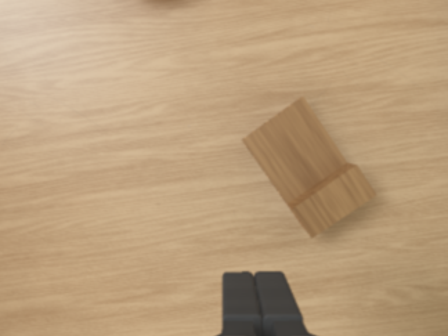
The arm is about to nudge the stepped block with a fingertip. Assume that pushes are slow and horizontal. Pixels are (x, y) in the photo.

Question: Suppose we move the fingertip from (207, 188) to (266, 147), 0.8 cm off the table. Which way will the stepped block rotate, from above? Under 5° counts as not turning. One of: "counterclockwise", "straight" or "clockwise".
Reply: clockwise
